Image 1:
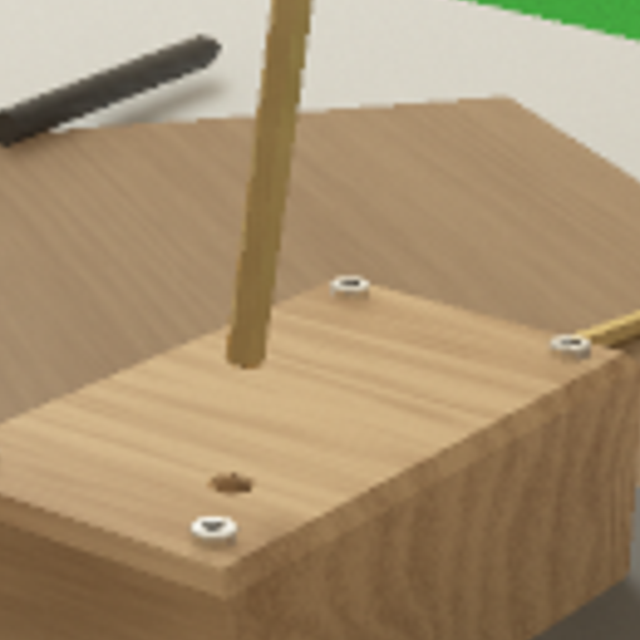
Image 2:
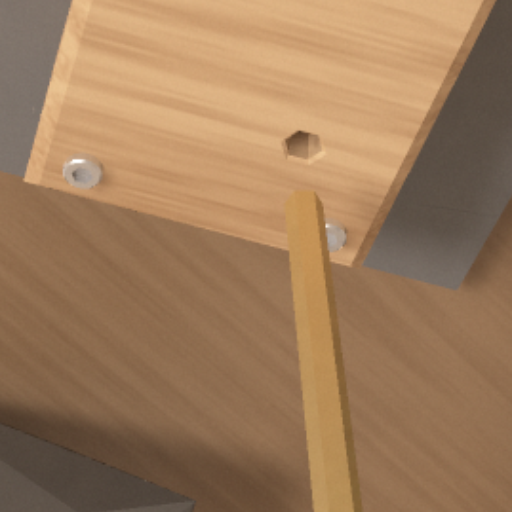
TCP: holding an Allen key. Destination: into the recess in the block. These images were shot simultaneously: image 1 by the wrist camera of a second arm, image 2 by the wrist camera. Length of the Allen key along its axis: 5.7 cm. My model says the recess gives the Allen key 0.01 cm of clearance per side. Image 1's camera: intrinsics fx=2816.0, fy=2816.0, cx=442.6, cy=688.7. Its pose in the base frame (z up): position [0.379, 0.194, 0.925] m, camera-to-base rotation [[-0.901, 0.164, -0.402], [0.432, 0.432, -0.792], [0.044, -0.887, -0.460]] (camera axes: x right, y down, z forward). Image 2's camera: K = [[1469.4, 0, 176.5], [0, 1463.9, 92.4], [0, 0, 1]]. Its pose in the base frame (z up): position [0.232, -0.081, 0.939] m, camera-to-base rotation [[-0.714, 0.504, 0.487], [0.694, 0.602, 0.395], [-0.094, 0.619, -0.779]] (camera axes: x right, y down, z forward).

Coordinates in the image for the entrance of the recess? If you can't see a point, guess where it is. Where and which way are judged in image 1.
(231, 484)

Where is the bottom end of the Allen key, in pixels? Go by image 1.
(244, 363)

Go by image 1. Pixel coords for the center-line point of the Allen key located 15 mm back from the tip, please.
(266, 191)

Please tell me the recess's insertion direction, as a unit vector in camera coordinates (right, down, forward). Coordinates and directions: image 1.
[-0.04, 0.89, 0.46]

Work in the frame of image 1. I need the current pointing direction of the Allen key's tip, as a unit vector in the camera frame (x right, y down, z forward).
[-0.15, 0.89, 0.42]

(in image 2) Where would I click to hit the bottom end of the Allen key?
(303, 202)

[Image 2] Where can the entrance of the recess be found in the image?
(303, 147)

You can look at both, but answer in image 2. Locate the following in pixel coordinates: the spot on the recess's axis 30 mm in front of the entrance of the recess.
(293, 382)

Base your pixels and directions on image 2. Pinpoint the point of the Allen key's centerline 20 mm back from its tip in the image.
(320, 356)

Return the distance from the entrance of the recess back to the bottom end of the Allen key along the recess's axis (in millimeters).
10.2

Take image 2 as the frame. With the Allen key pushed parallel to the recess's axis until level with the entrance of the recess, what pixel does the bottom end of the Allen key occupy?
(306, 131)

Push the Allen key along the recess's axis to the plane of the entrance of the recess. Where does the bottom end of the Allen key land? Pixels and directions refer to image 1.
(242, 475)

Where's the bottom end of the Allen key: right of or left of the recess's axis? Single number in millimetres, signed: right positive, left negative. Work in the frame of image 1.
0.9

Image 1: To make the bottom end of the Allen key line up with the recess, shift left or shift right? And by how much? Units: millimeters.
0.9 mm left

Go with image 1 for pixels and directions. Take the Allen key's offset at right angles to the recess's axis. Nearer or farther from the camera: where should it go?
nearer

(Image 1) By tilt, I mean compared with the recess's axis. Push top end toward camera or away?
toward

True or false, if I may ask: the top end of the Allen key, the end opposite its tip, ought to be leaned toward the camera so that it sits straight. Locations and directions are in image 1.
True

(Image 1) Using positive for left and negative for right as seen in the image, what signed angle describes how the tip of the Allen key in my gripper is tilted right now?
6°

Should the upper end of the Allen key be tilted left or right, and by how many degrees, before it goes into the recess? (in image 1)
Left, 6 degrees

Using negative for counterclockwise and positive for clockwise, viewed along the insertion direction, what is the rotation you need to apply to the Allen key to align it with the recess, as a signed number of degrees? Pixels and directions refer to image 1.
+15°

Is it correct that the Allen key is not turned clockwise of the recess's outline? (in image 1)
Yes

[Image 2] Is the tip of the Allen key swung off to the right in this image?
No.
